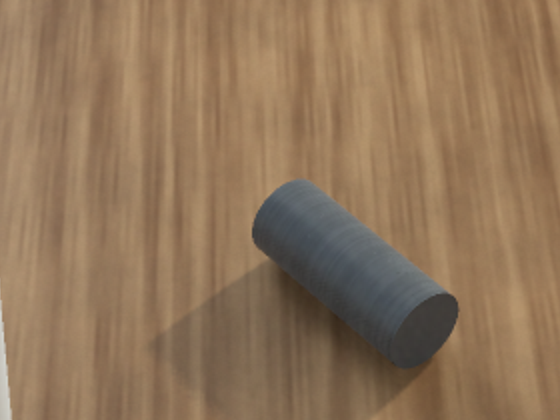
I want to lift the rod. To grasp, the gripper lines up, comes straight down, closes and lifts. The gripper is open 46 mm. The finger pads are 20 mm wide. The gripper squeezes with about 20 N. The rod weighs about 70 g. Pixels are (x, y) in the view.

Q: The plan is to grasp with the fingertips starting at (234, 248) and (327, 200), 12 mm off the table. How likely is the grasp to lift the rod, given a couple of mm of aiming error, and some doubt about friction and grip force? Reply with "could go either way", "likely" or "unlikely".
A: likely
